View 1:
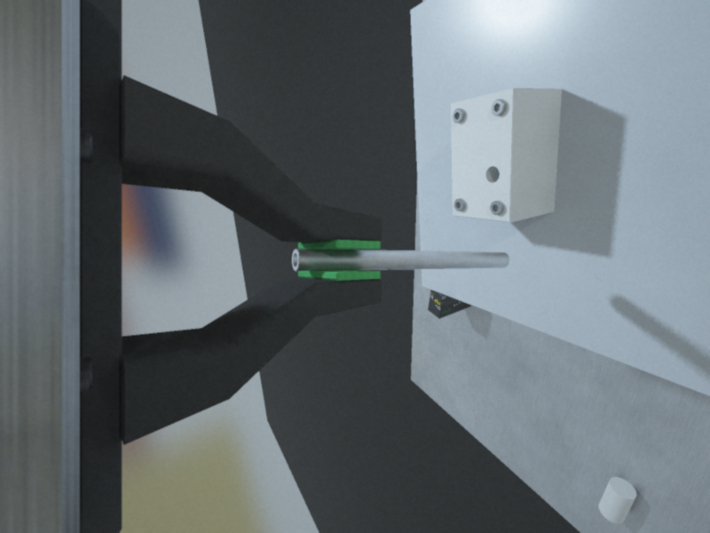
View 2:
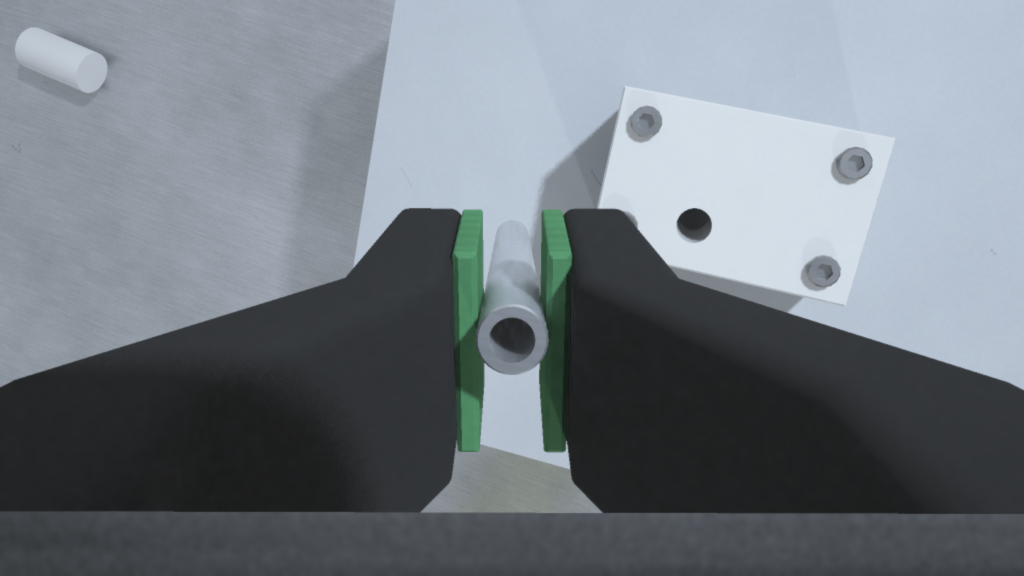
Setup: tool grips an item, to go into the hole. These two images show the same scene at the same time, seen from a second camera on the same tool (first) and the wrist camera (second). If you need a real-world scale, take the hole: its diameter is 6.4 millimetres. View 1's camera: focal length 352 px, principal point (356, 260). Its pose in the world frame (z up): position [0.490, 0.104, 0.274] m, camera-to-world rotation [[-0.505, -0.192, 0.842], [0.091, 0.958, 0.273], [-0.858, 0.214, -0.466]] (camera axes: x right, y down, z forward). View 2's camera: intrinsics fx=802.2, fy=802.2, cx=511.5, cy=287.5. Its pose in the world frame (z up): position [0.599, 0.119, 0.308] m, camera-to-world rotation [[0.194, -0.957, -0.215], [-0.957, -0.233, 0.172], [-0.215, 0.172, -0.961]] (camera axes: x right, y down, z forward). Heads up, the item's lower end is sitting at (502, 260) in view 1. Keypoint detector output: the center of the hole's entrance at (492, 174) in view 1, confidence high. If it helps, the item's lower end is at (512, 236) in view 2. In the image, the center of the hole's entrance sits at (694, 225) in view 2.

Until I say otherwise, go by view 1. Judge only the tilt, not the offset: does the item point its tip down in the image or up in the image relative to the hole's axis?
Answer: Down
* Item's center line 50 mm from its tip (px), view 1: (395, 260)
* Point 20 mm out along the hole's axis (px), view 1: (455, 180)
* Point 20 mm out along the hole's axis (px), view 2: (694, 237)
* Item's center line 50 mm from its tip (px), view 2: (512, 278)
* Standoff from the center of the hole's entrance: 4 mm
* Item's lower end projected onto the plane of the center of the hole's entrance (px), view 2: (517, 234)
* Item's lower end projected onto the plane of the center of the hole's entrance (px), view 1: (510, 257)
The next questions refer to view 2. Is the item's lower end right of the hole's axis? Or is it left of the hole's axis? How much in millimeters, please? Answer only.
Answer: Left, 33 mm
